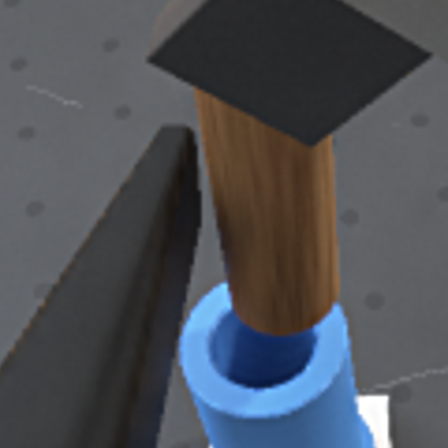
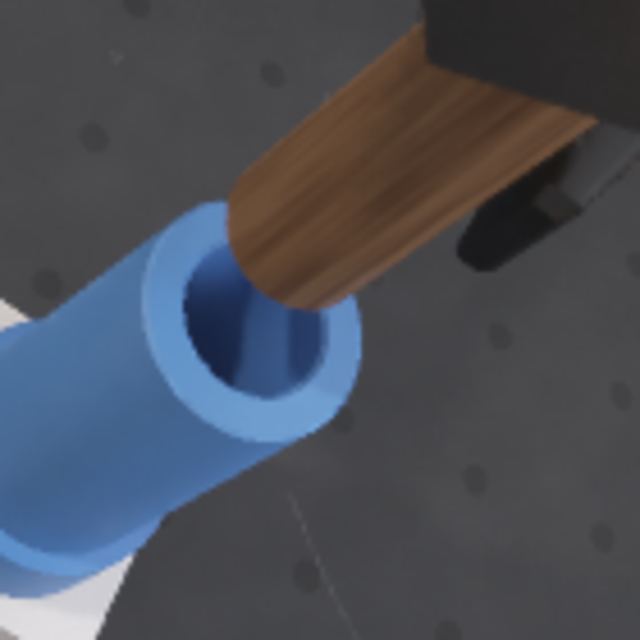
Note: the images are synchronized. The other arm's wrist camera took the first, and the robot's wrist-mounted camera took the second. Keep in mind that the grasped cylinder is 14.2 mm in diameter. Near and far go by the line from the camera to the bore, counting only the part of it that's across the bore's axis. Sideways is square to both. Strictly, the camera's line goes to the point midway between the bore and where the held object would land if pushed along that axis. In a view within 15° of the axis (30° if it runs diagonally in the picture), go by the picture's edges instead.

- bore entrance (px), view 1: (263, 339)
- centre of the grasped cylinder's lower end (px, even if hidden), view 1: (285, 295)
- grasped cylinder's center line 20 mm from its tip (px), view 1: (274, 202)
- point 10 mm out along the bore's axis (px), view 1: (254, 302)
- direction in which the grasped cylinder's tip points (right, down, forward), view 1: [-0.04, 0.63, 0.77]
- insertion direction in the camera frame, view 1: [0.01, 0.60, 0.80]
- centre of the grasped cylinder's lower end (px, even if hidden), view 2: (290, 238)
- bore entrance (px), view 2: (256, 316)
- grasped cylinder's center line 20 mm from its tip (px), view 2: (402, 152)
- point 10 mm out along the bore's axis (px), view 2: (312, 280)
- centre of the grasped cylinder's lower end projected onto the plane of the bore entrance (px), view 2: (222, 285)
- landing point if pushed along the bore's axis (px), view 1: (294, 341)
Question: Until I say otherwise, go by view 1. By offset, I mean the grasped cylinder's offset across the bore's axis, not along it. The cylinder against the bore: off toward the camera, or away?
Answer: toward the camera
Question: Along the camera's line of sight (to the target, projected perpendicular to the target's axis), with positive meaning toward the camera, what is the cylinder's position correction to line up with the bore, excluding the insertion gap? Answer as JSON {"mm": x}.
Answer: {"mm": -1}
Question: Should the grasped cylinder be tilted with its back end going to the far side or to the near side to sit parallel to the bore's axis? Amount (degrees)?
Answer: 1 degree to the near side
